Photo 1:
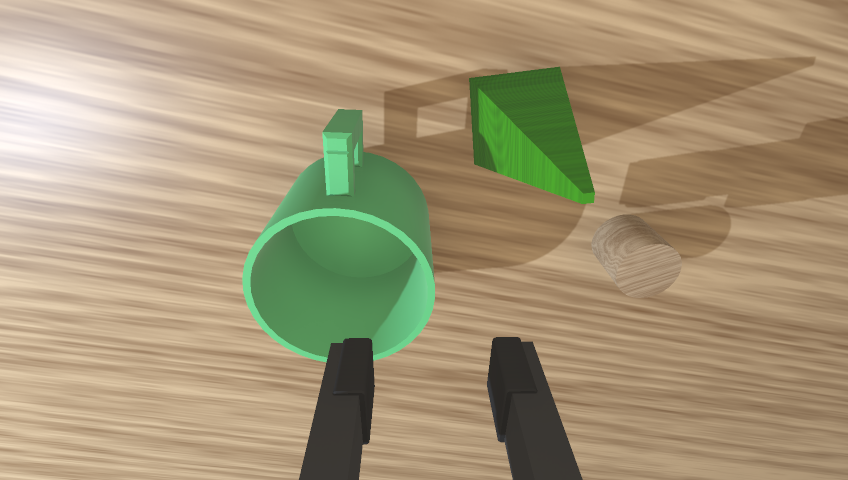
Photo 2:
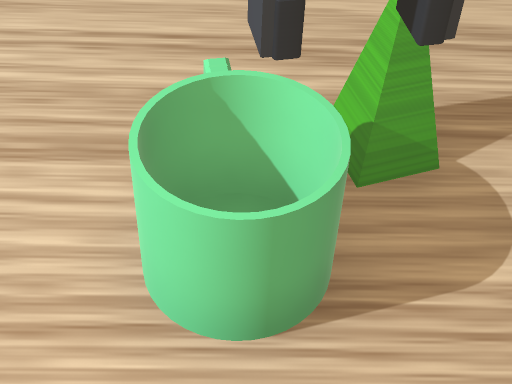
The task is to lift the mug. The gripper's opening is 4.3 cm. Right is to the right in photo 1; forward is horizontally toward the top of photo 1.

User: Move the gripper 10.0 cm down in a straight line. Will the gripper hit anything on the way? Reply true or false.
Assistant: false
